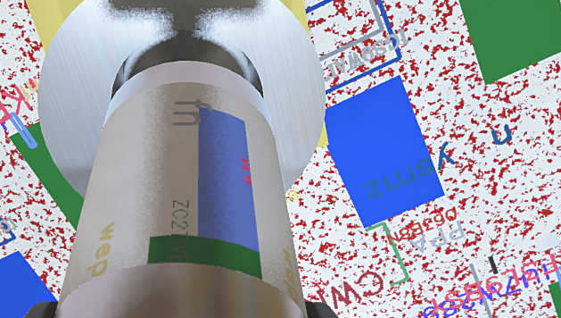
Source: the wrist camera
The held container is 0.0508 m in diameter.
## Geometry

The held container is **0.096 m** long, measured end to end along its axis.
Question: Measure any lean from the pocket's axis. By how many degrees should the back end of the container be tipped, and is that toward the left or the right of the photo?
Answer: 2°, toward the right.

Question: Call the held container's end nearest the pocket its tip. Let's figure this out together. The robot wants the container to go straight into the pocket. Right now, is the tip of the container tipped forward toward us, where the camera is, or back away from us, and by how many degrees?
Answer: Forward toward us, 15 degrees.

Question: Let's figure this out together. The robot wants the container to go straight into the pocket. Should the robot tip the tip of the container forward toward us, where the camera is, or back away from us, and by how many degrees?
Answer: Back away from us, 15 degrees.

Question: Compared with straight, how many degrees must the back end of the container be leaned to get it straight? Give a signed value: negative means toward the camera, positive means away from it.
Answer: -15°
